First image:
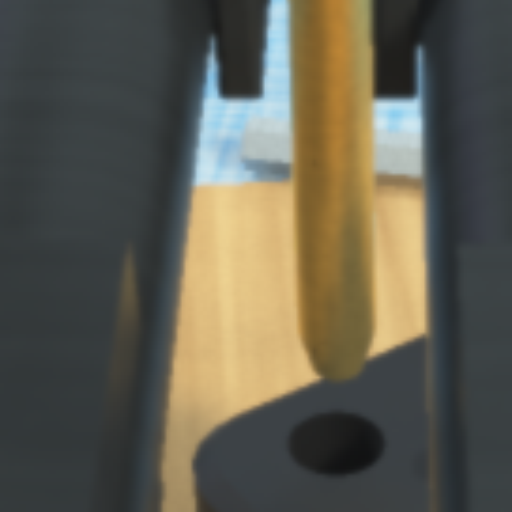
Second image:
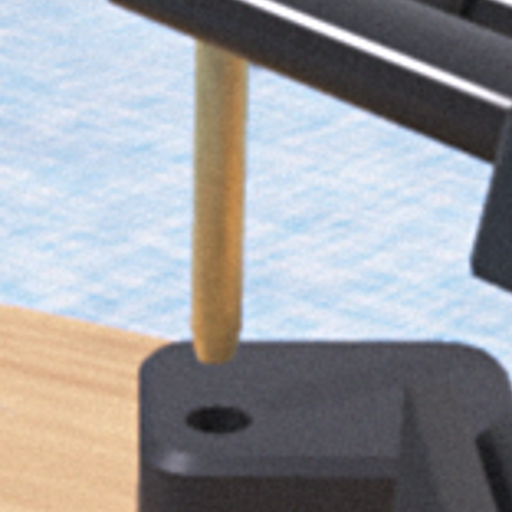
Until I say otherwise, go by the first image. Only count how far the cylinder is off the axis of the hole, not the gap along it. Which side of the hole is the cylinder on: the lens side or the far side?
the far side

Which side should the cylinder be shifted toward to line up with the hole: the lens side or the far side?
the lens side

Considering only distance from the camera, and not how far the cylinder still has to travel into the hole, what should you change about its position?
Move it closer to the camera
